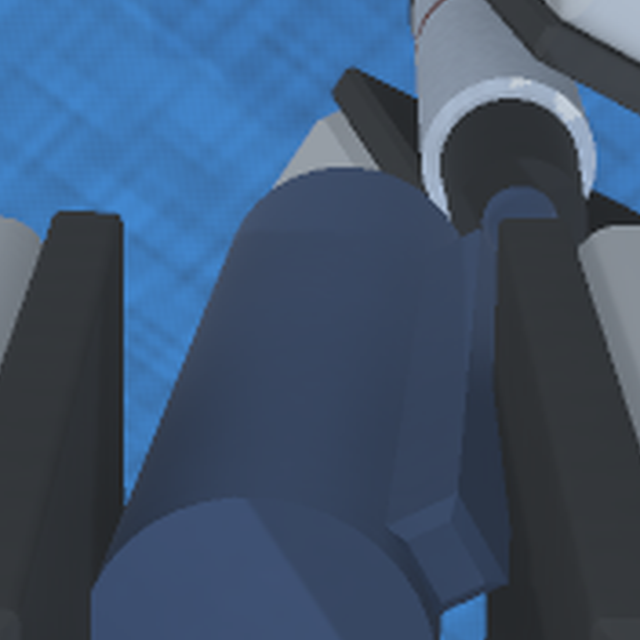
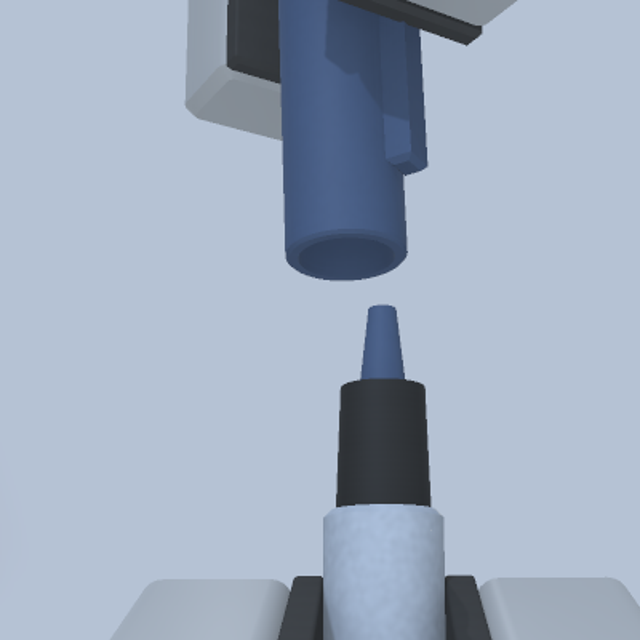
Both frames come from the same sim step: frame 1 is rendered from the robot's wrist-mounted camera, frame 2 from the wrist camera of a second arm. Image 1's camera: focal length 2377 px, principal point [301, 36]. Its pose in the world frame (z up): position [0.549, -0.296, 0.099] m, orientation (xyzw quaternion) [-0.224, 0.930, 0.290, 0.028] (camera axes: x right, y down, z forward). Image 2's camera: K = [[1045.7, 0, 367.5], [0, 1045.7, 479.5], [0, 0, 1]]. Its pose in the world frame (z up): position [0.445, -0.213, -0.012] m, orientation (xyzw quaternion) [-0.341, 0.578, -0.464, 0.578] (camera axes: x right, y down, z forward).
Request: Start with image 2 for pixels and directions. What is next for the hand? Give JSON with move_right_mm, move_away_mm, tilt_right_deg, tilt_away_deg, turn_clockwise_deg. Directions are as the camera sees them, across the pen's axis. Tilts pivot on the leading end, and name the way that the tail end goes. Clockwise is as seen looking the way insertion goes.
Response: {"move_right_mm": 3.0, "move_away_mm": -8.0, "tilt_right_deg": 2, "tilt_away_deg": -3, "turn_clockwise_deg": 0}
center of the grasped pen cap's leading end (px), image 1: [348, 282]
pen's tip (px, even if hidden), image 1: [527, 265]
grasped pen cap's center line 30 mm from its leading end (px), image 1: [272, 598]
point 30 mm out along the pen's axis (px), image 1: [580, 549]
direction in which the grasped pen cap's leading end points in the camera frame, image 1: [0.10, -0.24, 0.97]
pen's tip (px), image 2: [382, 309]
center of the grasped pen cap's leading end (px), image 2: [346, 258]
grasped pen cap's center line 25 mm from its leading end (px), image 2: [336, 10]
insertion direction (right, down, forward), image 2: [0.00, 0.99, -0.14]
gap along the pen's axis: 7.2 mm
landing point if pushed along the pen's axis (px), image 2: [346, 336]
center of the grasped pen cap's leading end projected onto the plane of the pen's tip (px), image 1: [350, 231]
